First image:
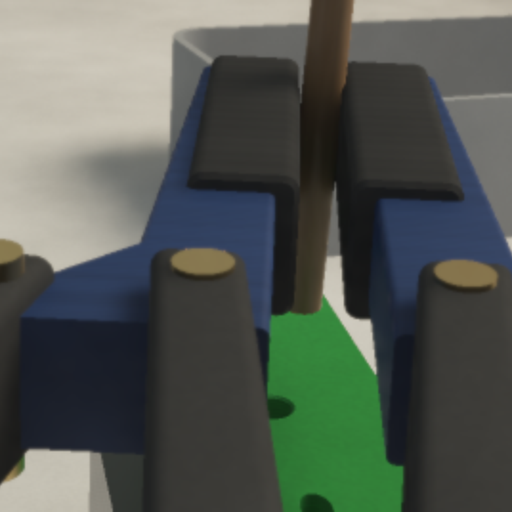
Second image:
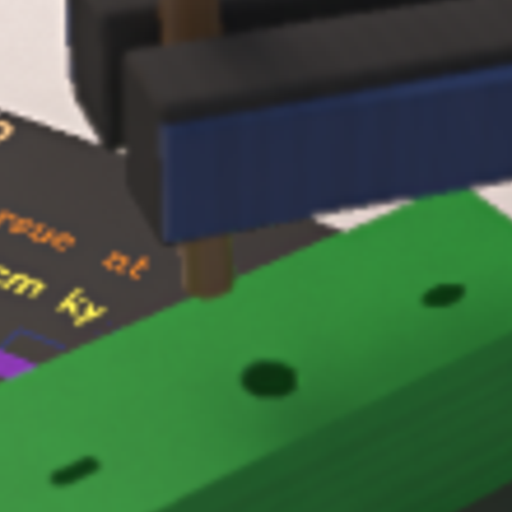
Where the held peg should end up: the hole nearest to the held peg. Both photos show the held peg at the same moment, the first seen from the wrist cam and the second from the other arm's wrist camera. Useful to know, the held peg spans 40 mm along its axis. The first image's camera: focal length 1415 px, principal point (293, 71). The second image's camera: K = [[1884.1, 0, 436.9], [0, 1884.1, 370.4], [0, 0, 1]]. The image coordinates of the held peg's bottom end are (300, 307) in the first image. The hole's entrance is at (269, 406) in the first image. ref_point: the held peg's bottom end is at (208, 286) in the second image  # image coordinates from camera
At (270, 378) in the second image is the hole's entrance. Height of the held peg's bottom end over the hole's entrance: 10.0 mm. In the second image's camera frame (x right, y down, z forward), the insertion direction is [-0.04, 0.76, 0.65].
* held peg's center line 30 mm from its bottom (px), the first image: (327, 46)
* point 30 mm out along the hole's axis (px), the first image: (281, 147)
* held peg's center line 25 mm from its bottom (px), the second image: (191, 35)
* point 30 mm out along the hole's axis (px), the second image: (264, 103)
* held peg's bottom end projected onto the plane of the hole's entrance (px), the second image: (212, 371)
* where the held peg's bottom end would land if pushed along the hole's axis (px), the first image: (296, 389)
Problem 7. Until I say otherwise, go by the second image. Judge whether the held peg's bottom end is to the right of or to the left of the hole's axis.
left
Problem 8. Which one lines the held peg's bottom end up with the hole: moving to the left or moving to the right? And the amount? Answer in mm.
right, 5.3 mm
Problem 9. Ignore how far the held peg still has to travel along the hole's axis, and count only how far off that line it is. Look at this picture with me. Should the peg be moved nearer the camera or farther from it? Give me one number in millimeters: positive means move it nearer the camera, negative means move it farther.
+1.3 mm
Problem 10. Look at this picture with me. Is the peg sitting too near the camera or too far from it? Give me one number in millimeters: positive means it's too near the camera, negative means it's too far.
-1.3 mm
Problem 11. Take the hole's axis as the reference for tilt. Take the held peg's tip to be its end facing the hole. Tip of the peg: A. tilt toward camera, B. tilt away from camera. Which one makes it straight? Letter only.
B
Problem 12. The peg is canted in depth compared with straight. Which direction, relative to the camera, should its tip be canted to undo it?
Away from the camera
